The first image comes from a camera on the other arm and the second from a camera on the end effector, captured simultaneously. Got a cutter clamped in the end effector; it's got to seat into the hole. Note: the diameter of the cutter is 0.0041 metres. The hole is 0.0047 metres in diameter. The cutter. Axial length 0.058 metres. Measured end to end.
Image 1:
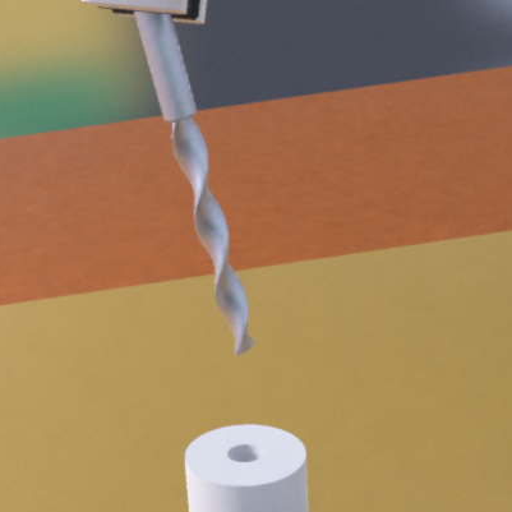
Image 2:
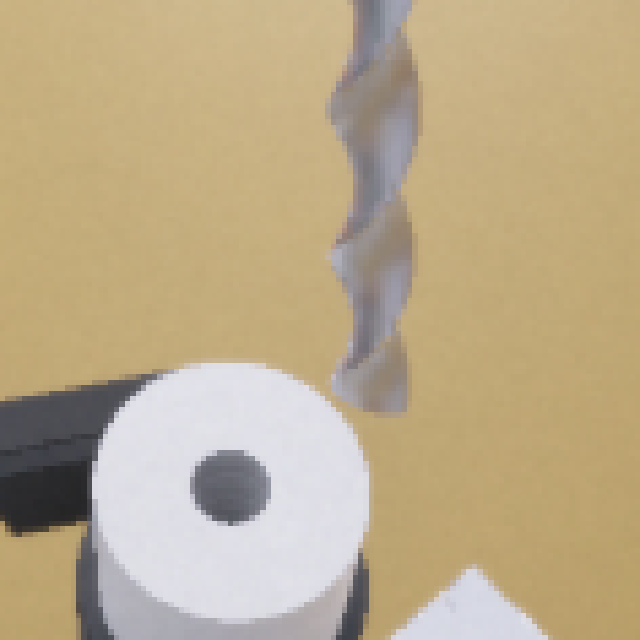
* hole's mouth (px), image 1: [244, 453]
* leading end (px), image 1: [244, 348]
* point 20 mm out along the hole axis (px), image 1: [235, 309]
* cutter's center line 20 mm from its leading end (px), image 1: [206, 210]
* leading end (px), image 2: [369, 397]
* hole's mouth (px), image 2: [230, 486]
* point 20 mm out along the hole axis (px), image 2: [246, 330]
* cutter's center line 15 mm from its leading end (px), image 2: [372, 211]
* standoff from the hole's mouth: 12.1 mm
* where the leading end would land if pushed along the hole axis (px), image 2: [348, 485]
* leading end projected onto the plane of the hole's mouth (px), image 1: [249, 428]
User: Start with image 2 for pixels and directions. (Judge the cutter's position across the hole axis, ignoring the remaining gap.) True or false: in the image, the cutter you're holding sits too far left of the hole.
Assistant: False
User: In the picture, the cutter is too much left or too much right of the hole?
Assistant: Too much right
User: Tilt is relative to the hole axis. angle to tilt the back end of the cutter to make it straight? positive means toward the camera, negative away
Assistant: +9.3°
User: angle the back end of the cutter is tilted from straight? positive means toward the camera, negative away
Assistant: -9.3°
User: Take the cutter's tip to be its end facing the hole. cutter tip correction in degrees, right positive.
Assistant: -6.2
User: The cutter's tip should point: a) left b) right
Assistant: a
